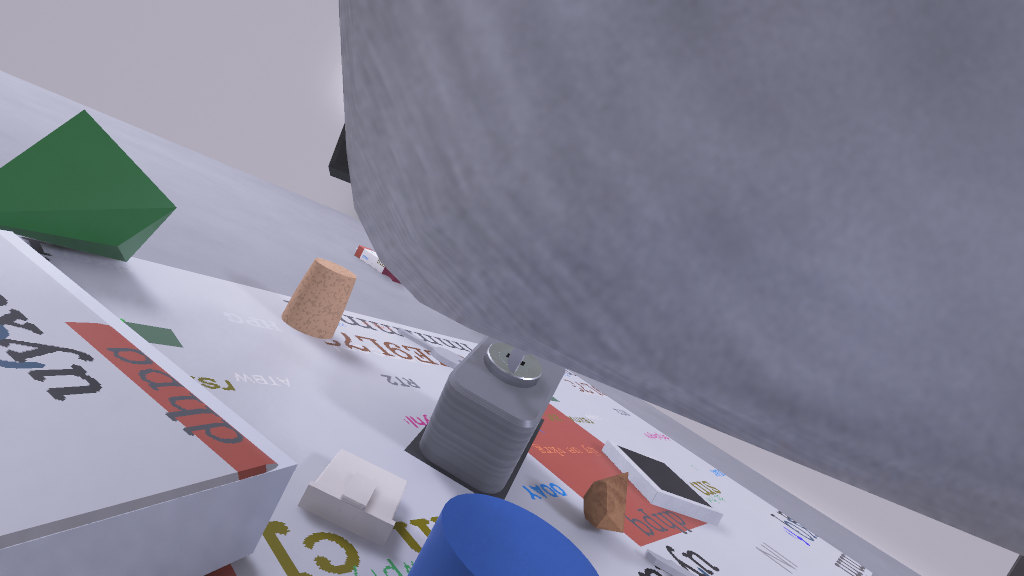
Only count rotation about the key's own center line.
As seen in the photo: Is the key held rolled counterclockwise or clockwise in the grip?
Clockwise
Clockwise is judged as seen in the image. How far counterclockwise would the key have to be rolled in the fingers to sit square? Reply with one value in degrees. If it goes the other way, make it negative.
29
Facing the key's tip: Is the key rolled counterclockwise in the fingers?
Yes
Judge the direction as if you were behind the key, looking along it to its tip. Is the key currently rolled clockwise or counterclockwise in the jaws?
Clockwise
